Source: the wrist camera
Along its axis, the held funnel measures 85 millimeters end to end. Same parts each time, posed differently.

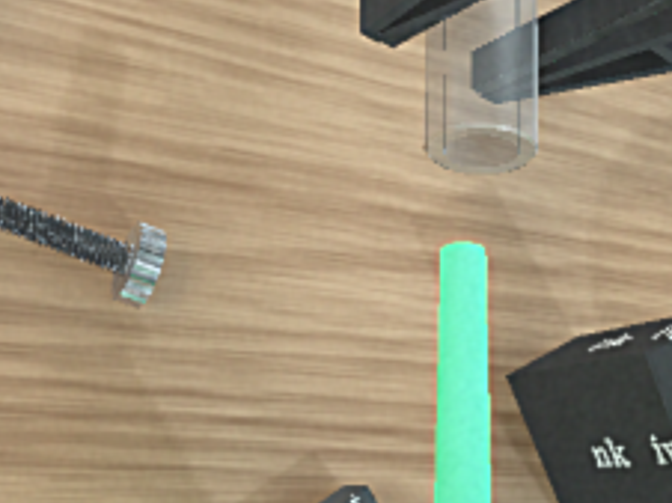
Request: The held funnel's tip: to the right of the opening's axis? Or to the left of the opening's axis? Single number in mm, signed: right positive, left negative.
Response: -2.2
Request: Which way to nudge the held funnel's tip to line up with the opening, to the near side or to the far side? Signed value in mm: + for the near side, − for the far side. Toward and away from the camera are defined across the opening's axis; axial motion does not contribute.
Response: 3.0
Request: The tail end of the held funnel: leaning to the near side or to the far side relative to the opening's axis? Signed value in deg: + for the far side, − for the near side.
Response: -2
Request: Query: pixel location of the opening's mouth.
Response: x=480, y=152

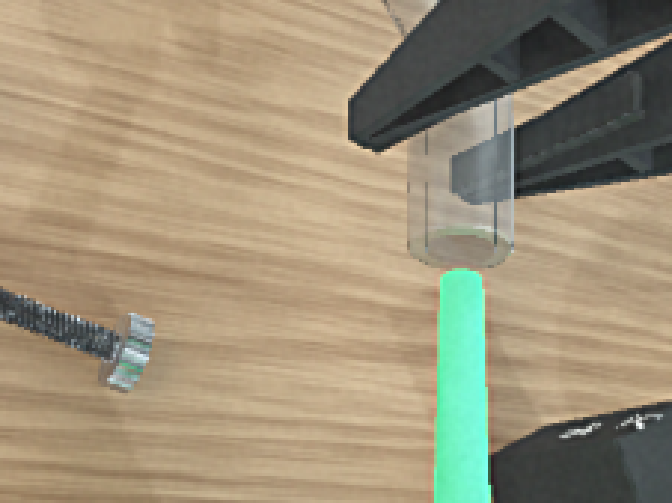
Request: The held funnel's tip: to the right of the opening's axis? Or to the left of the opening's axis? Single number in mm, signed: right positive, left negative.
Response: 0.1
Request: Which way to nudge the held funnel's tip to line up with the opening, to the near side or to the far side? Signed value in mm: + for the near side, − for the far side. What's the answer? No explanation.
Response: 3.0
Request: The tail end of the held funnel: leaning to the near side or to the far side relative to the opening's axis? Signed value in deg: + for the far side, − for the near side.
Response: -9
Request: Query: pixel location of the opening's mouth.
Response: x=460, y=250

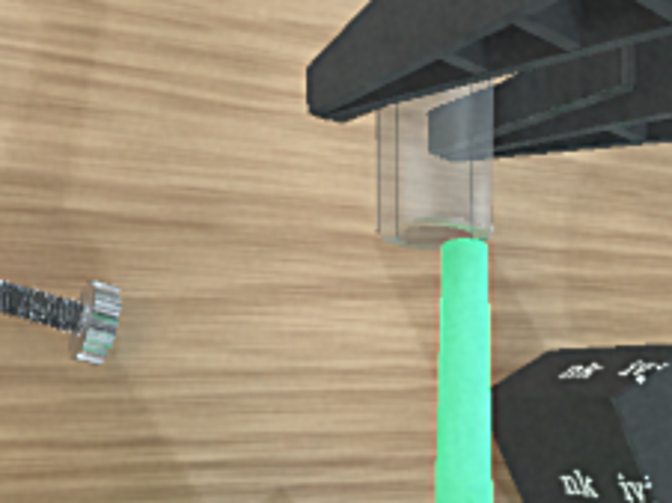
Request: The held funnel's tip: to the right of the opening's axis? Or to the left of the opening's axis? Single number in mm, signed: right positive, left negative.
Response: 3.7
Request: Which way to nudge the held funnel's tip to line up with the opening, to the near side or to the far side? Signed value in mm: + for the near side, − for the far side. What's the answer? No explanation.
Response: 3.1
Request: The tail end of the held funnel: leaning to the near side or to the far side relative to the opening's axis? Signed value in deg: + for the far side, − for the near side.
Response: -6
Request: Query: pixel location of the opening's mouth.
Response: x=434, y=236

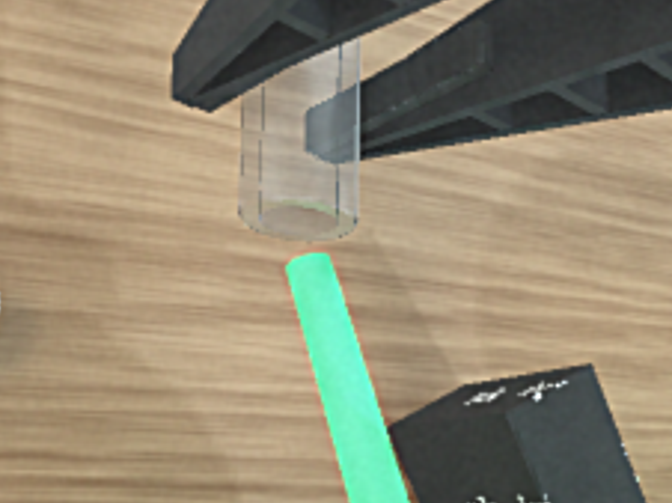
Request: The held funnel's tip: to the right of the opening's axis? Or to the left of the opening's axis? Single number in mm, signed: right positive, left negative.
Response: 1.3
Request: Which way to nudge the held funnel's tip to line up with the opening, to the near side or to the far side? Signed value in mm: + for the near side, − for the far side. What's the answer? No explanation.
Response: 5.0
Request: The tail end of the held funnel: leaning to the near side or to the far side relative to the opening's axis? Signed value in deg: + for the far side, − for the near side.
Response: -3
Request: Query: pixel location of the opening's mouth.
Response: x=298, y=221

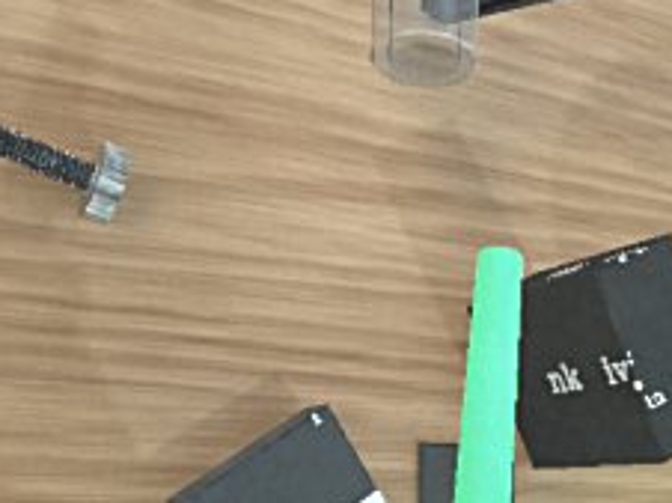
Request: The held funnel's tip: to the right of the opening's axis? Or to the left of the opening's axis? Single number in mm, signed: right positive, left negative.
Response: 9.9
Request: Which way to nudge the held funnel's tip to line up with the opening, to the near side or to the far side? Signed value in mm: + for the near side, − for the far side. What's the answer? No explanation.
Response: -0.4
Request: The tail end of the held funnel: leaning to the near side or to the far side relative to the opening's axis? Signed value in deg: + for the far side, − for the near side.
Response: -4
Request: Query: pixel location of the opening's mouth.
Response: x=424, y=62

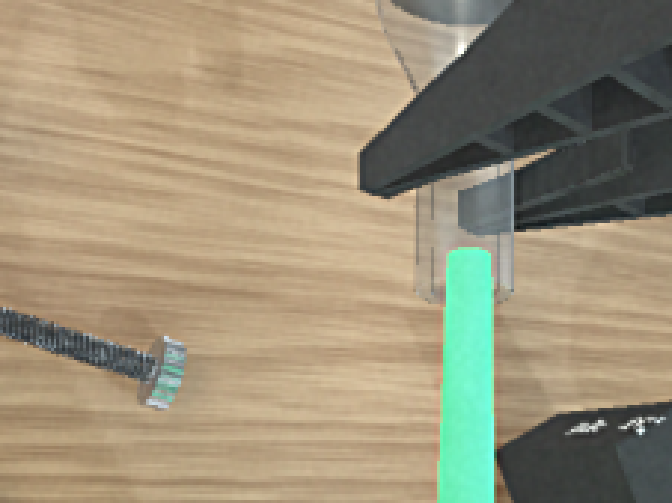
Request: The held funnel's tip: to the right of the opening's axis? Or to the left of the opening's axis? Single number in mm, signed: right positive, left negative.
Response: 0.6
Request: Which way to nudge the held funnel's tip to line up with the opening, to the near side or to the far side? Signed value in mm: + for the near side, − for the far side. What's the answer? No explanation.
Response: -16.4
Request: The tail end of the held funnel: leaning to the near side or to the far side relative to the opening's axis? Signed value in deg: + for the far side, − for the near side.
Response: -5
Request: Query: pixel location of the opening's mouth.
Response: x=464, y=293

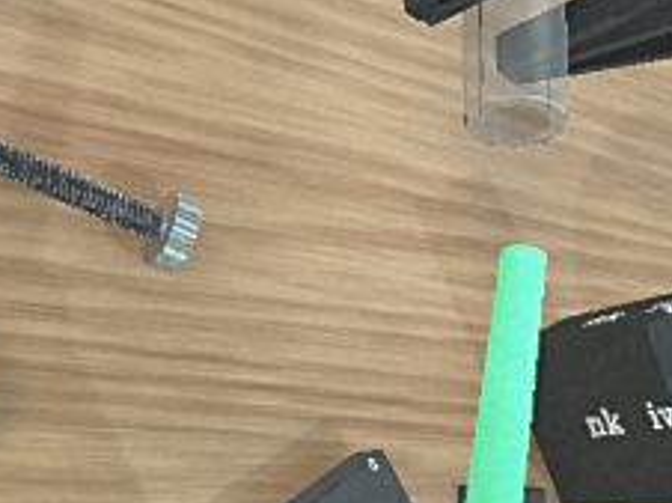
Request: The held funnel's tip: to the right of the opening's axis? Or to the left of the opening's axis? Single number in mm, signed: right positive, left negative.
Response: 0.6
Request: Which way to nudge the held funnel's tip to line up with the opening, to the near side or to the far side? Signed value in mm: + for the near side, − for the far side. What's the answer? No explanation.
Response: -6.5
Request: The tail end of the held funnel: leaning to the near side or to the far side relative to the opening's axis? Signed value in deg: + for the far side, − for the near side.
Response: -1
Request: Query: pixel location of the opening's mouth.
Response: x=515, y=123
